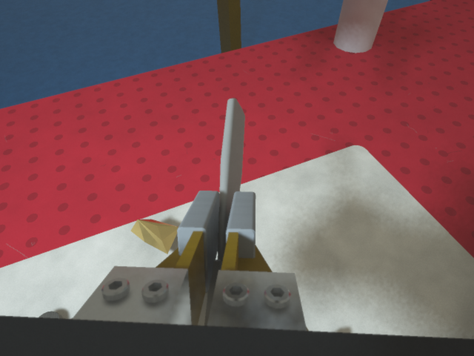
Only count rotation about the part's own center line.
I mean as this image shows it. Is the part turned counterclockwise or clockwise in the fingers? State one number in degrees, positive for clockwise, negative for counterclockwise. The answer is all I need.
-25
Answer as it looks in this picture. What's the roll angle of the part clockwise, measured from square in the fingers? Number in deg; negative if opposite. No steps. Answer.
-25
